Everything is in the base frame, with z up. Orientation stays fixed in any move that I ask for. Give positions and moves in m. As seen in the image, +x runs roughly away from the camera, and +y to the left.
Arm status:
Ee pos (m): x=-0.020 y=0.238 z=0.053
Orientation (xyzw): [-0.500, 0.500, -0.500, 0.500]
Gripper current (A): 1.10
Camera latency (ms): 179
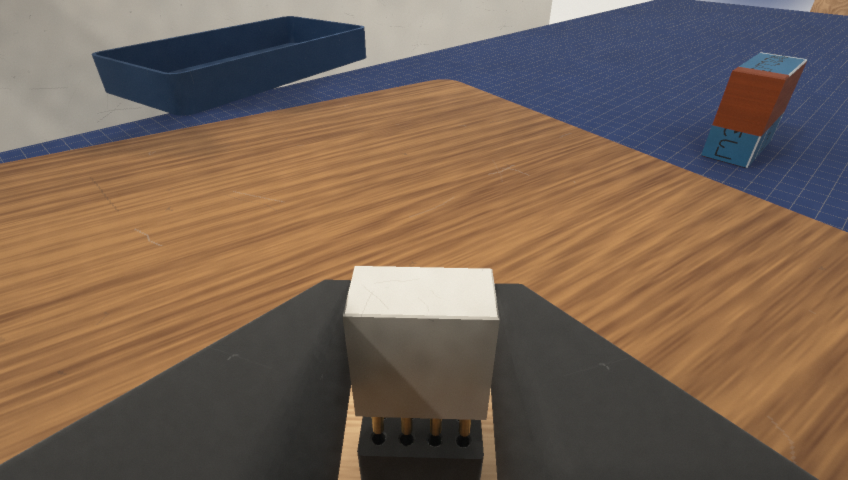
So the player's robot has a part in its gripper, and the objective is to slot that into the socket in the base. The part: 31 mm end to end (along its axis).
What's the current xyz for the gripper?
x=-0.020 y=0.238 z=0.053
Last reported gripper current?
1.10 A
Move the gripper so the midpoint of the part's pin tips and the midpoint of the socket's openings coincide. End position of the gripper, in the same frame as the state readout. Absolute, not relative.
x=-0.020 y=0.238 z=0.050
